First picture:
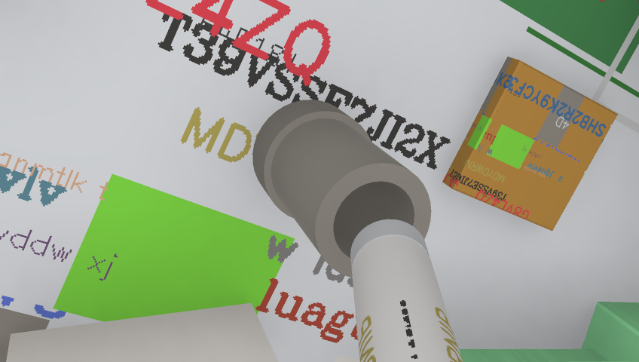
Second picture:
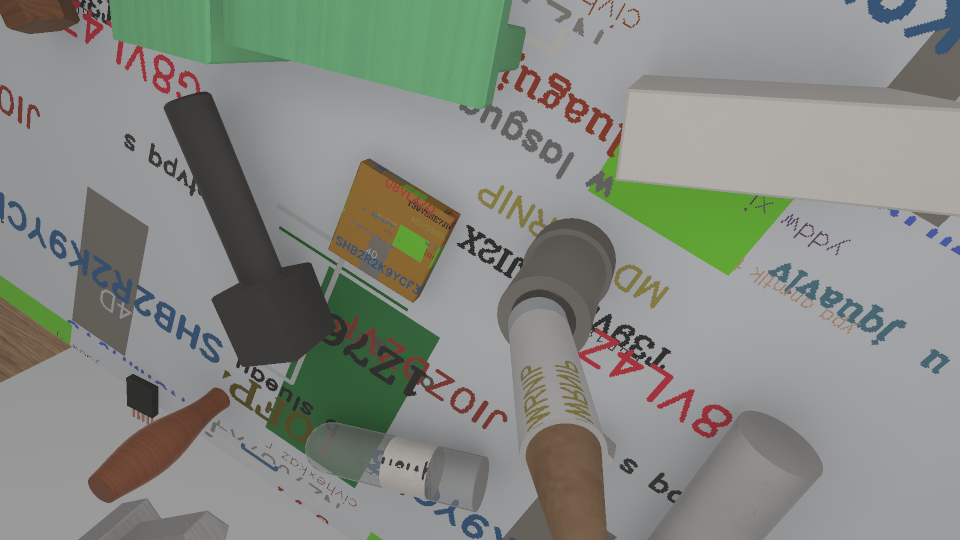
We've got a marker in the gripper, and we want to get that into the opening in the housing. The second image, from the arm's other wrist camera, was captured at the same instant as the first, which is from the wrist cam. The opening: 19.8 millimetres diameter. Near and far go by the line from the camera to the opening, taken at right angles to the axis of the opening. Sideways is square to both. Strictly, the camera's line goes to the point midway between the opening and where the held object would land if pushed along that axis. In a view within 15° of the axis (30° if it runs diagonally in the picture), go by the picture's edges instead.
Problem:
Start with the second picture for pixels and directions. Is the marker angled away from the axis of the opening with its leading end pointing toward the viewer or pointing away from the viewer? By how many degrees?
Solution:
Away, 8°
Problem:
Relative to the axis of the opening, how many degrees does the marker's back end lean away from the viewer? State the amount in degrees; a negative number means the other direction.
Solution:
-8
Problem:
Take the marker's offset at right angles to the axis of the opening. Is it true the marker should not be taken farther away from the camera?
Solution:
No
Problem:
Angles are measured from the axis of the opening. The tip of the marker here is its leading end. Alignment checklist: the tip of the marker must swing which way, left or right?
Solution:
right
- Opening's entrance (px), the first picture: (374, 222)
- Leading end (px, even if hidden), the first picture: (388, 251)
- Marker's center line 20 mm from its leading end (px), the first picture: (397, 299)
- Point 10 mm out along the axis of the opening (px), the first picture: (392, 240)
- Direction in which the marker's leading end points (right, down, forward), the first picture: [0.00, -0.36, 0.93]
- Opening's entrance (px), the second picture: (542, 320)
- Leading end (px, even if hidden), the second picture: (537, 322)
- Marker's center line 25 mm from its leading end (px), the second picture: (546, 370)
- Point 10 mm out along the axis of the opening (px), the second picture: (535, 336)
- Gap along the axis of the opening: 8.3 mm
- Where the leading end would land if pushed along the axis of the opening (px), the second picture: (543, 309)
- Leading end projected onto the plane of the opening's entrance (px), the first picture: (373, 236)
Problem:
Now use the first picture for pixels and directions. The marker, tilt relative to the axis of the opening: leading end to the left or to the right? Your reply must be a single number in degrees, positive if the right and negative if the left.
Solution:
14
